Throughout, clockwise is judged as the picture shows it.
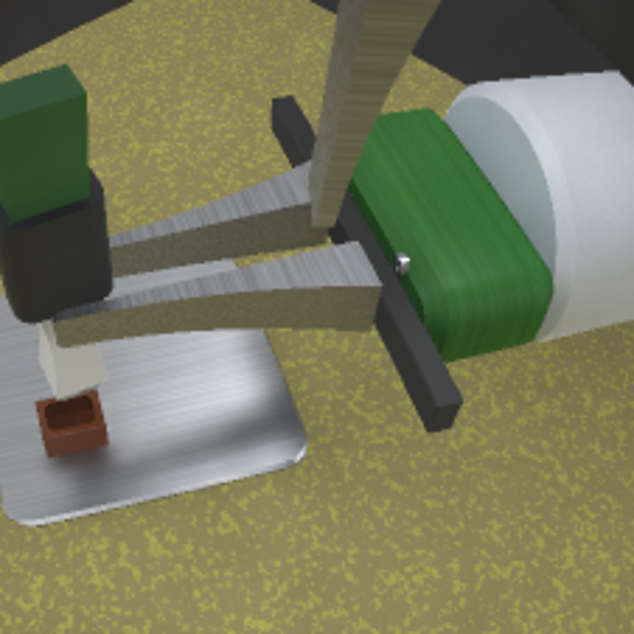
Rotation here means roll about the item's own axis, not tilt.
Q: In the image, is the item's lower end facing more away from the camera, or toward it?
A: away
